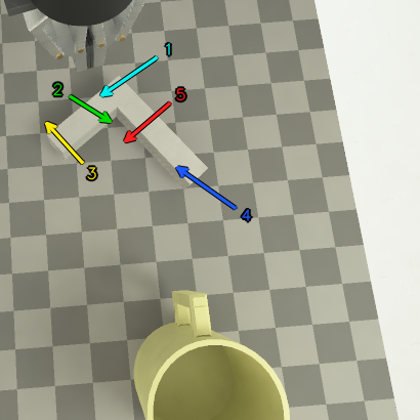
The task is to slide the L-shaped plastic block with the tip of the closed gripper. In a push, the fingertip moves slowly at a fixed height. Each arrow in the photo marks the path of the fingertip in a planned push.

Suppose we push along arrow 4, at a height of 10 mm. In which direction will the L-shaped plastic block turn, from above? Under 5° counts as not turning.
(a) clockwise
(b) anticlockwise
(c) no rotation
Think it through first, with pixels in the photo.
The push goes from (234, 207) to (178, 168).
In the photo, it goes mostly left.
The center of mass is at (127, 130).
The push's line passes through the center of mass.
Pushing left, through the center of mass, slides it with almost no turn.
Answer: c
